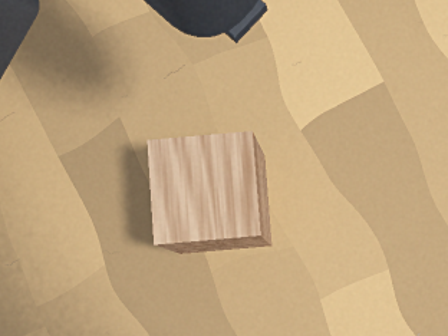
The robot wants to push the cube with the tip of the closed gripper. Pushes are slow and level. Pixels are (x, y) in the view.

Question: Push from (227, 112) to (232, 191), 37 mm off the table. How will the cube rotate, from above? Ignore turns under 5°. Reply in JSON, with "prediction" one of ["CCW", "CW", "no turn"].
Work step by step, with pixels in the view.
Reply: In the view, it goes mostly down.
The center of mass is at (214, 196).
The push's line passes right of the center of mass.
Pushing down, right of the center of mass, turns it clockwise.
Answer: {"prediction": "CW"}
